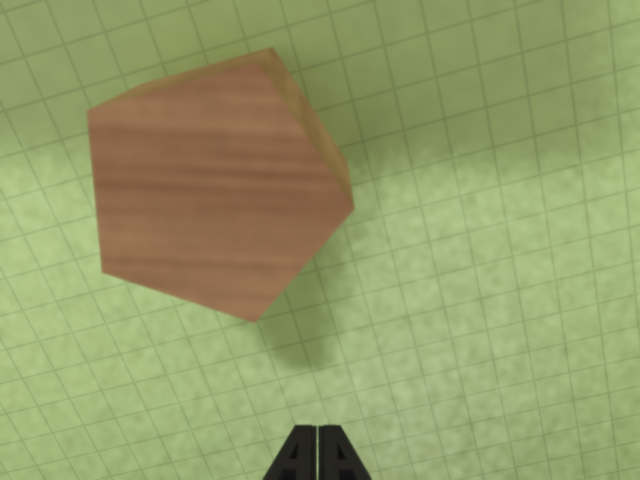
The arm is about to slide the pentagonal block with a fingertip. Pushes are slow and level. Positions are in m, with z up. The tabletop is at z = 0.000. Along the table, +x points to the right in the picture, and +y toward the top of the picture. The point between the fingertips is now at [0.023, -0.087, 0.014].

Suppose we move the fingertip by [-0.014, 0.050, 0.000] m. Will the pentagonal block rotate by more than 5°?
No

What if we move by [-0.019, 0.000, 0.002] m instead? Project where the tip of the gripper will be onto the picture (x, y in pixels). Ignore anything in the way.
[233, 440]
